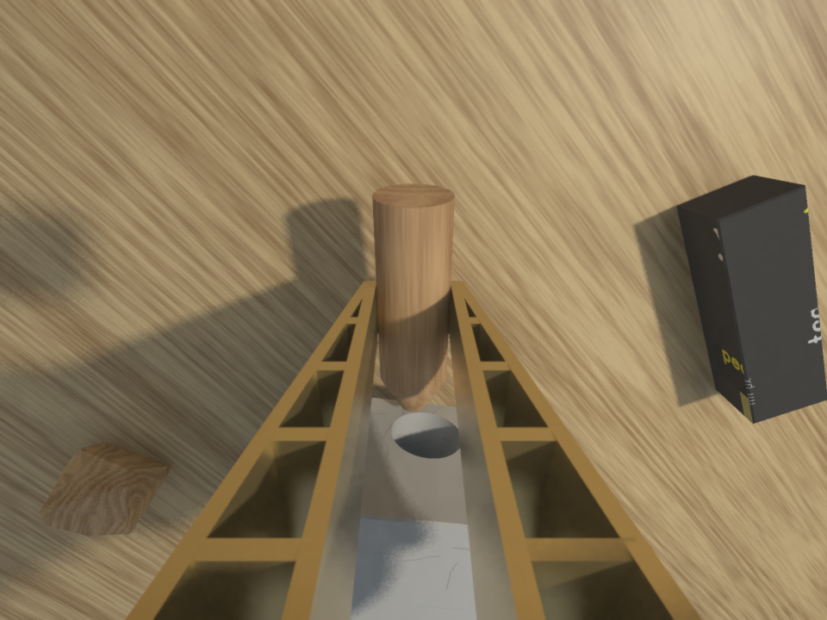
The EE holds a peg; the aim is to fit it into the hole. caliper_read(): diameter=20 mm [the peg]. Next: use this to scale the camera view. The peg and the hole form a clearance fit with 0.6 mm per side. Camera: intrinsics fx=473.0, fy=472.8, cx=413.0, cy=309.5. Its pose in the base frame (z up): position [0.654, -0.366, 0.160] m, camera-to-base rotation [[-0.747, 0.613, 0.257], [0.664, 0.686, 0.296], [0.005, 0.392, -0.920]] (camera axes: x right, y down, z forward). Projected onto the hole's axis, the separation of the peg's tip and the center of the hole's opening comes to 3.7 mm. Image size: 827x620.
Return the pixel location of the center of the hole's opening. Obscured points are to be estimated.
(426, 434)
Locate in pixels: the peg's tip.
(413, 403)
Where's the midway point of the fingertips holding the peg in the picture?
(413, 303)
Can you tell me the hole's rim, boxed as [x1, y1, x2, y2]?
[391, 412, 462, 458]
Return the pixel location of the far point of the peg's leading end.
(414, 395)
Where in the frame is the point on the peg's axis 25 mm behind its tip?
(413, 336)
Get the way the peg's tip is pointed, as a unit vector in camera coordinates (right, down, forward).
[0.00, 0.86, 0.50]
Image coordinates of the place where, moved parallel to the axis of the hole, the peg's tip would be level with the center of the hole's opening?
(411, 413)
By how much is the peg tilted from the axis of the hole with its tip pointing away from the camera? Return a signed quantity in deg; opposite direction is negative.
8
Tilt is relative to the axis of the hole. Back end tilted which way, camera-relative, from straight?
Toward the camera.
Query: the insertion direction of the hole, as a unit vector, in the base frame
[0.76, 0.65, 0.00]
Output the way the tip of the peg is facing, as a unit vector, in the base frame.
[0.66, 0.74, -0.12]
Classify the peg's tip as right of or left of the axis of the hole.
Left
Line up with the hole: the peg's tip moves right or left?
Right
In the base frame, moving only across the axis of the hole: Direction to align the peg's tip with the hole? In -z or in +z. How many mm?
9.6 mm +z
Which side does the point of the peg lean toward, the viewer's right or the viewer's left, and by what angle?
The viewer's right, 7°
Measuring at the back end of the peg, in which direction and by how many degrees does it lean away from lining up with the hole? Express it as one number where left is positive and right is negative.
+7°
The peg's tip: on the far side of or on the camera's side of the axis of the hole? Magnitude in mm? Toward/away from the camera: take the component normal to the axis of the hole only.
9.0 mm to the far side
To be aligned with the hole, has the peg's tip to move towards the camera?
Yes
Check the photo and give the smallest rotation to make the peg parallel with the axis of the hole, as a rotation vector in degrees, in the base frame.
[5, -5, -8]
